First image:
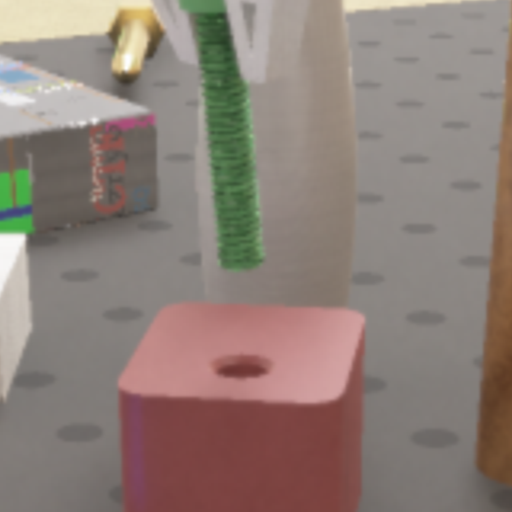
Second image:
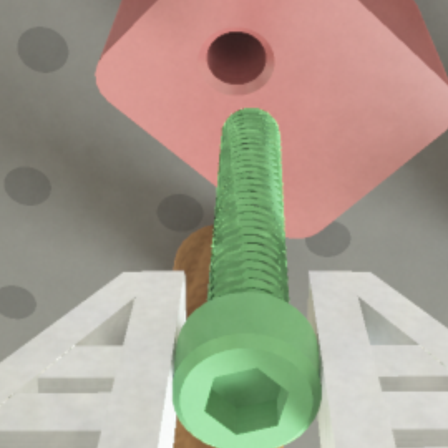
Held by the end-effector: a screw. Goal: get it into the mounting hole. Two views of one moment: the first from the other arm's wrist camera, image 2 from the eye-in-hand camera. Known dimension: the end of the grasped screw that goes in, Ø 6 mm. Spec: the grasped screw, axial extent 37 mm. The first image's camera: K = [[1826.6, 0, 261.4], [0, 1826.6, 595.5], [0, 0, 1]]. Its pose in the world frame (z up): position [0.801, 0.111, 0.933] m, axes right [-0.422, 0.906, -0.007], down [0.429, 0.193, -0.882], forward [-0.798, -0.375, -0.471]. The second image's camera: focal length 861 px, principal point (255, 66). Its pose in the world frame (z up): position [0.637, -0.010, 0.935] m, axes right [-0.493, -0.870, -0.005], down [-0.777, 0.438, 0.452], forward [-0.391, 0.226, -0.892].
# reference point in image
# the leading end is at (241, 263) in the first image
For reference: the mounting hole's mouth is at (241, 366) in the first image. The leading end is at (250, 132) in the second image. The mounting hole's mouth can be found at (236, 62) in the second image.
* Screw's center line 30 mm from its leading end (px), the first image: (219, 24)
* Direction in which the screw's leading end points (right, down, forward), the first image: [0.08, 0.85, 0.51]
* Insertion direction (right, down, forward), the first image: [0.01, 0.88, 0.47]
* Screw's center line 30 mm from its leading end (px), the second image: (247, 326)
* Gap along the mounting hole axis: 13.1 mm
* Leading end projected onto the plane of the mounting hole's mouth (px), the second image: (251, 73)
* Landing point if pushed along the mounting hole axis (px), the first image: (242, 360)
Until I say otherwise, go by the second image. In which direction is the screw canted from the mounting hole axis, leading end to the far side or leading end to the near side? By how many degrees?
Far side, 5.1°
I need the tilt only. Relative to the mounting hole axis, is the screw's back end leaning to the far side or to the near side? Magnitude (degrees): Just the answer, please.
Near side, 5.1°
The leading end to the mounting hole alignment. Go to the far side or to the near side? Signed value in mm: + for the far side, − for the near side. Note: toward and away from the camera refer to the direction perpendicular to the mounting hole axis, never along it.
-1.4
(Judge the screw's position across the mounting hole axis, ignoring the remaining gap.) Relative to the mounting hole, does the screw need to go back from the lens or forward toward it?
Forward toward the lens, 1.4 mm.
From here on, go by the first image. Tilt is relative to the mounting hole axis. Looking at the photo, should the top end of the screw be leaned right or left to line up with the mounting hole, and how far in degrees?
Right, 4.3°
